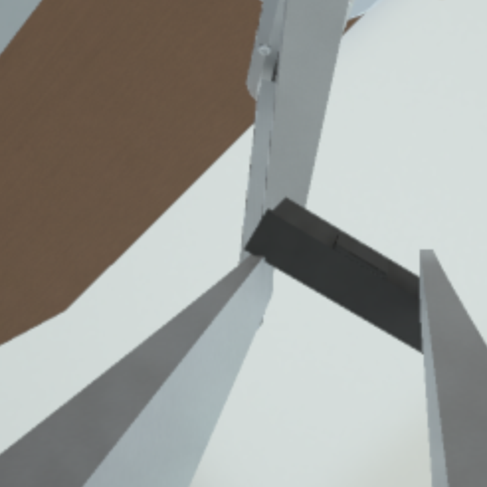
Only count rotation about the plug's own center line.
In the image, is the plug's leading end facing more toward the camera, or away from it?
Away

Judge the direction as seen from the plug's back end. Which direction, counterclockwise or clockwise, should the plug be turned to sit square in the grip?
Counterclockwise

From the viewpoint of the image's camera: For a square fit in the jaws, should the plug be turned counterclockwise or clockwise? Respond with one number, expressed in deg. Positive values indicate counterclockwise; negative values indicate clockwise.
32
